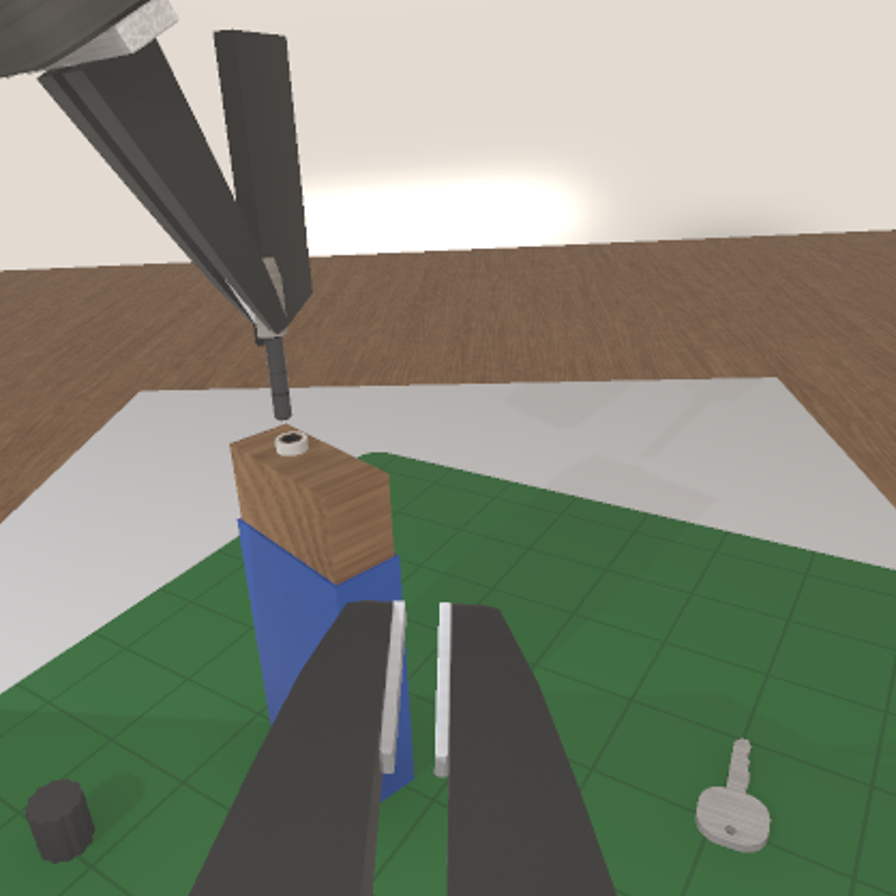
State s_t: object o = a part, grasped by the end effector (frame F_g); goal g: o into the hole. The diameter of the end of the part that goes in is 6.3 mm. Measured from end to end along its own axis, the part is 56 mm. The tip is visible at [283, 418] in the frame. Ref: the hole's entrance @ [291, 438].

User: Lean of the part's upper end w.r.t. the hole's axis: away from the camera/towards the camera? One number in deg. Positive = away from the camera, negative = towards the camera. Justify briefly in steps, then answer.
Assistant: If it were straight, the part would be seen about 68° from end-on
It's seen about 75° from end-on
Its upper end leans 75 - 68 = 7° away from the camera, so its tip points towards the camera
Answer: 7
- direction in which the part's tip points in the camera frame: [0.09, 0.94, 0.32]
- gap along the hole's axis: 9.4 mm
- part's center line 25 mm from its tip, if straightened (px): [274, 351]
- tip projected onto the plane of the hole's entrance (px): [286, 443]
